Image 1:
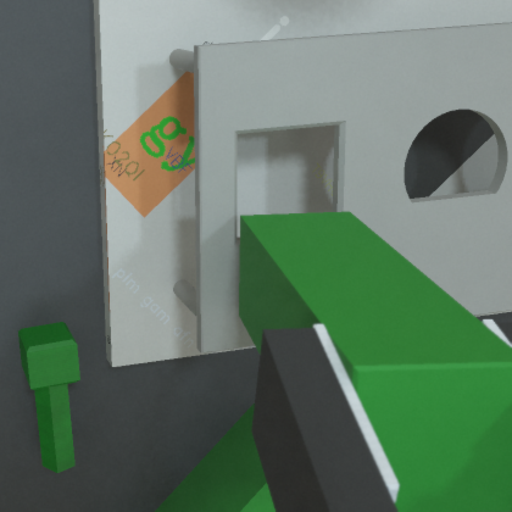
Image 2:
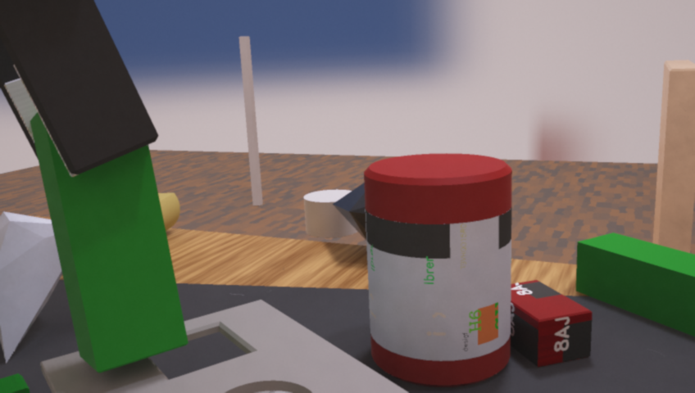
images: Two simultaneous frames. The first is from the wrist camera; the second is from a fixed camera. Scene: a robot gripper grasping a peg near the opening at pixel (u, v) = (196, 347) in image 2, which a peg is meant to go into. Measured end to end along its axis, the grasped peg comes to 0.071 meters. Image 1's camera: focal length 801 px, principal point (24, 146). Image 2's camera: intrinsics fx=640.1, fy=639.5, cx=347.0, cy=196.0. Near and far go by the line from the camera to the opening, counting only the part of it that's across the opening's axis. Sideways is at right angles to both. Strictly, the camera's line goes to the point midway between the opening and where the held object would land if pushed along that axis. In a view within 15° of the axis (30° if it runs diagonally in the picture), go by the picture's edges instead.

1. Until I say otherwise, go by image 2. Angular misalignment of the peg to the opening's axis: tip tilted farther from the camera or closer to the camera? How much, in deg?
11.1° closer

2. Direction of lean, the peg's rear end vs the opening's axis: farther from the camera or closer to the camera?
farther

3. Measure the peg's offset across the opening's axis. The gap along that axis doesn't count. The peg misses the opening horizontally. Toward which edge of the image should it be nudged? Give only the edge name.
right

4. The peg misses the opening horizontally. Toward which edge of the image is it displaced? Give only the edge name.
left

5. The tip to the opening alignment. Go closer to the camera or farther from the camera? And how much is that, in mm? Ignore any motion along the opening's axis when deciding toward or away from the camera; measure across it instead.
3.8 mm farther

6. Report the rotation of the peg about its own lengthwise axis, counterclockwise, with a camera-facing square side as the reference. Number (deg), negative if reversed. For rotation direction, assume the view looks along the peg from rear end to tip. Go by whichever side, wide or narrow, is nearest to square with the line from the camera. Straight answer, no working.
+11.8

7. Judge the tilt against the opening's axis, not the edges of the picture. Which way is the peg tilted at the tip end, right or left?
Right

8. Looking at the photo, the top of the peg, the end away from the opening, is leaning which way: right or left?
left

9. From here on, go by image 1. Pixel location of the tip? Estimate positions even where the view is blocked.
(292, 263)

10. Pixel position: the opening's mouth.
(290, 183)

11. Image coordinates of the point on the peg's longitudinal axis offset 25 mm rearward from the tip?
(329, 309)

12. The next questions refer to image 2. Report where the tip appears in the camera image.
(133, 351)

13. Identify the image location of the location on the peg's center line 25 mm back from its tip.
(115, 267)

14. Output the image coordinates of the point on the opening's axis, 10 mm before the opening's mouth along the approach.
(192, 317)

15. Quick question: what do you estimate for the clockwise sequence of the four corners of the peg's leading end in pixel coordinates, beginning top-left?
(82, 357), (161, 333), (186, 345), (99, 373)

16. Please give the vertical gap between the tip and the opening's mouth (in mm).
4.1

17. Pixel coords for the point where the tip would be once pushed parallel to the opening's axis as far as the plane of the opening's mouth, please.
(135, 364)

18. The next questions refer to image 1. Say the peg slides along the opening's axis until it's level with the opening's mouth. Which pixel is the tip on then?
(283, 257)
